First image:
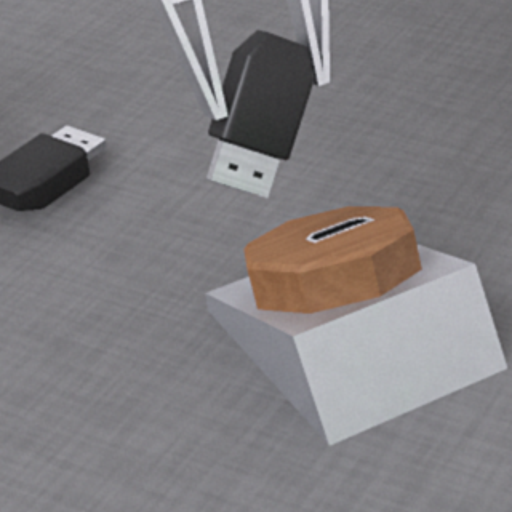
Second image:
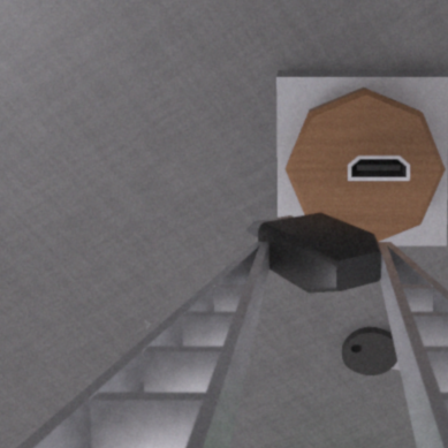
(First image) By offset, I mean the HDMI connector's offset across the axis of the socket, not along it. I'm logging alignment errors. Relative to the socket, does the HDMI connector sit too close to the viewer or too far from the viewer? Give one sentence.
It sits too close to the viewer.
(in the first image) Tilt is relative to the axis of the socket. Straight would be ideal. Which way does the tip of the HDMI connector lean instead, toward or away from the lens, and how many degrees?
Toward the lens, 14°
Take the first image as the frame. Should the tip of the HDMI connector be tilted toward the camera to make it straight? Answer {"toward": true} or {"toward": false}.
{"toward": false}
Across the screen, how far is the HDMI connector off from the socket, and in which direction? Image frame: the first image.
20.1 mm to the left
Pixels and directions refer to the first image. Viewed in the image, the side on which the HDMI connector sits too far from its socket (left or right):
Left
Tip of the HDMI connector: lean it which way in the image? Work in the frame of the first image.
Right
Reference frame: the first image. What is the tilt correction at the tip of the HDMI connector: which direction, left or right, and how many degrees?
Right, 31°
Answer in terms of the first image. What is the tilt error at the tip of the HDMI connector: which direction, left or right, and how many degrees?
Left, 31°
